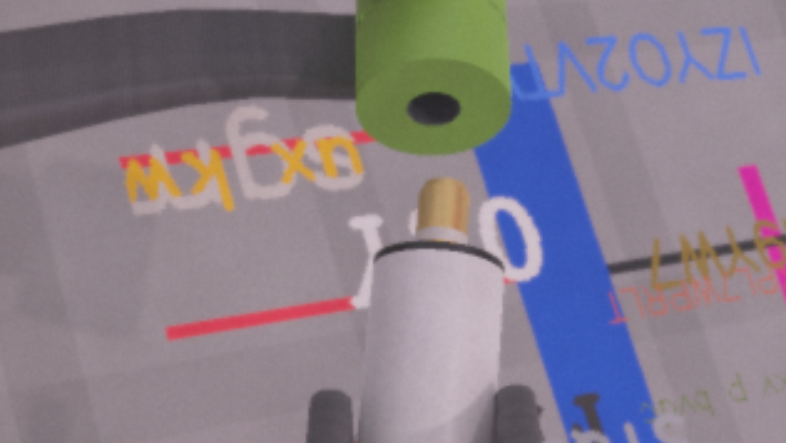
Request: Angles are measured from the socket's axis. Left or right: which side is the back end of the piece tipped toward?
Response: Left
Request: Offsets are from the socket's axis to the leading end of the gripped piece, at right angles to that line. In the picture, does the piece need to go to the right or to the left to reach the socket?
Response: It needs to go to the left.
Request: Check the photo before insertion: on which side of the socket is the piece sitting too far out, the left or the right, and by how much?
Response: The right, 0.9 mm
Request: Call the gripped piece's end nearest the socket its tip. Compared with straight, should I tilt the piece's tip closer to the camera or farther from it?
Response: Farther from the camera.
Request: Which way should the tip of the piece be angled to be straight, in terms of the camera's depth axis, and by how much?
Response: Away from the camera, 12°
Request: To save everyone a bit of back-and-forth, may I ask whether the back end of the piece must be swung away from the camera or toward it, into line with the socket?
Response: Toward
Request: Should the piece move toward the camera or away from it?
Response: away
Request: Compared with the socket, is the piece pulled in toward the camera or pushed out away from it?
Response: Pulled in
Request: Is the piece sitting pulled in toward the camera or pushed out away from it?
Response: Pulled in toward the camera, 3.3 mm.
